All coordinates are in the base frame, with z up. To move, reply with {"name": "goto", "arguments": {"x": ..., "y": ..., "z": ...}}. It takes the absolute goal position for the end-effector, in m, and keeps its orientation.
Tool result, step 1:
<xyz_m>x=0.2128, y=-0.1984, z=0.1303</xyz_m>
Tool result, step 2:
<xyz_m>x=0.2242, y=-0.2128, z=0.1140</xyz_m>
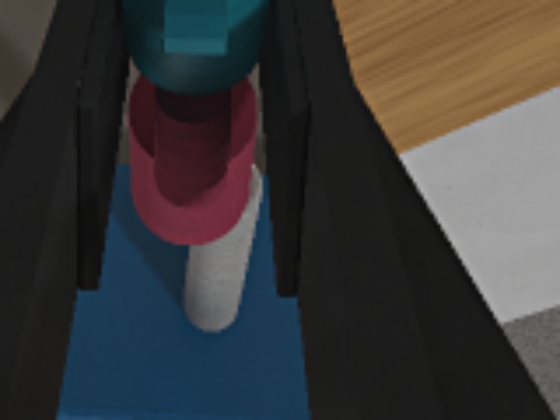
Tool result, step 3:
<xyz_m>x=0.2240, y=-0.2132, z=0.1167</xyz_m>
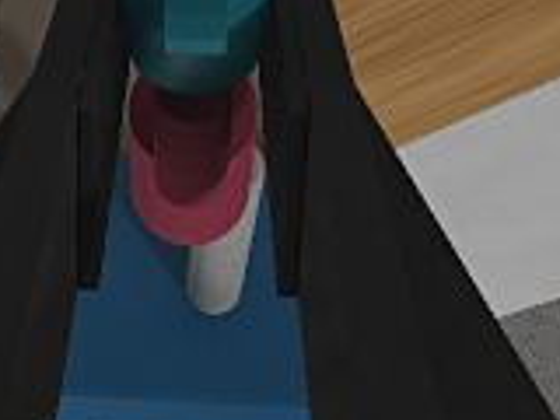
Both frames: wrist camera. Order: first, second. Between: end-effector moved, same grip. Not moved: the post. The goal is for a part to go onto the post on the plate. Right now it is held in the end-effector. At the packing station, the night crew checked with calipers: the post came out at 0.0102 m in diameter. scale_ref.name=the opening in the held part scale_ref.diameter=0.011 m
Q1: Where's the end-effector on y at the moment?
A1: -0.2132 m
